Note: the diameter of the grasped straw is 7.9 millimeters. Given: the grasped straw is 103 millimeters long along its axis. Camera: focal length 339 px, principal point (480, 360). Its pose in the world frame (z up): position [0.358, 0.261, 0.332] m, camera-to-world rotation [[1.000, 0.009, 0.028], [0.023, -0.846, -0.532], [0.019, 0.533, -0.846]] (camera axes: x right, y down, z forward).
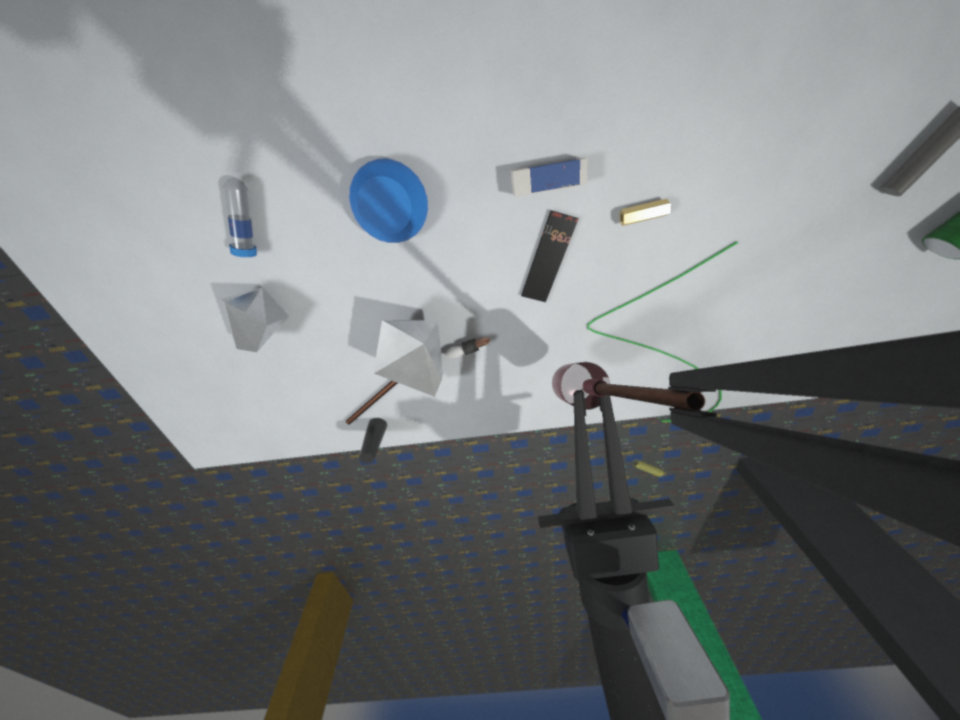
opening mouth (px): (600, 388)
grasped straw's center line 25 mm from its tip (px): (615, 390)
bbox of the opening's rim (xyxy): [593, 381, 607, 394]
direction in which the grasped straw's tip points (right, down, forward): [-0.01, 0.04, 1.00]
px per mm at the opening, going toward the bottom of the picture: 1.4
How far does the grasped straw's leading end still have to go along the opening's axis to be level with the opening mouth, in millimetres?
Hard to tell from this far: about 0 to 25 mm. A closer look would help.
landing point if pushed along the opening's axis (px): (600, 388)
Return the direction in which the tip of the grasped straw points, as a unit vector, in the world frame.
[0.02, -0.56, -0.83]
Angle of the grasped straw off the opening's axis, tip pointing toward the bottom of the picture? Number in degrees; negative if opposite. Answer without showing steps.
1
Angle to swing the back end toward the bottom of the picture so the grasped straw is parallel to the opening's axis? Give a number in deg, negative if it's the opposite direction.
1
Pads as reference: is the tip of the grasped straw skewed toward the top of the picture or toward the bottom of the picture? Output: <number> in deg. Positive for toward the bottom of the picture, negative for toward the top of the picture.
0
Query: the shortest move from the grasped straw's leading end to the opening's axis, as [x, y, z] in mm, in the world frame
[0.0, 0.0, 0.0]
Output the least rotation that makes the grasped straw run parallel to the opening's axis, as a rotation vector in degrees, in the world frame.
[0, -4, 3]
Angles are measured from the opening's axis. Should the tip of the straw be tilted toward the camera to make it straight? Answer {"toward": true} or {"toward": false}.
{"toward": false}
